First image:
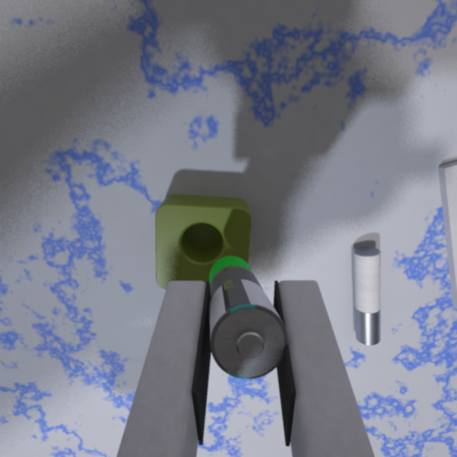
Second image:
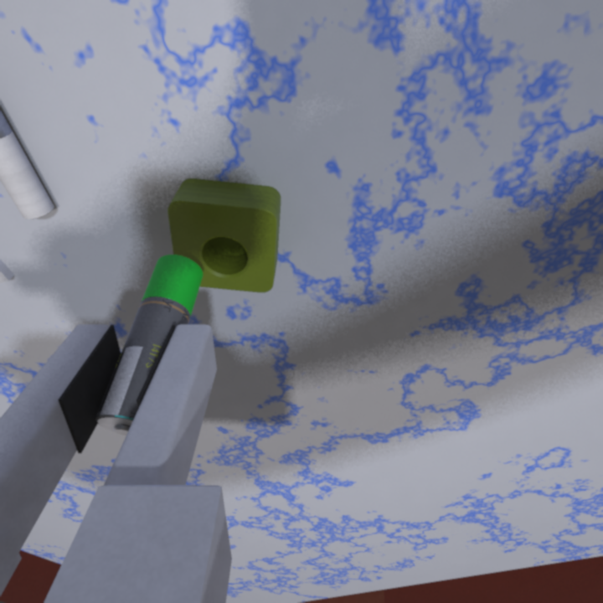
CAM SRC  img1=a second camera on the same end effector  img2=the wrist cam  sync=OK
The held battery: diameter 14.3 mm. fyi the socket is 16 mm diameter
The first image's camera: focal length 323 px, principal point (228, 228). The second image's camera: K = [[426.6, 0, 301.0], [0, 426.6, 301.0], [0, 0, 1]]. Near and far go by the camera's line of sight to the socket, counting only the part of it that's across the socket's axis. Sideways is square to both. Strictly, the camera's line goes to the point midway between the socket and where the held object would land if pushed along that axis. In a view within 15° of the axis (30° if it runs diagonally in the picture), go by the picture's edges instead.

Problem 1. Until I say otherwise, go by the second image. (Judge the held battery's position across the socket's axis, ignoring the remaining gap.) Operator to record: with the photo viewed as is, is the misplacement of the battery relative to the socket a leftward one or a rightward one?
Leftward

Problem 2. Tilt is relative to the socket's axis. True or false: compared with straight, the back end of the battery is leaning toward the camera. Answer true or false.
false

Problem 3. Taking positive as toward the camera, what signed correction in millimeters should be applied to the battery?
-1.4 mm

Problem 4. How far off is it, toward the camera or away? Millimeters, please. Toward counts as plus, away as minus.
+1.4 mm
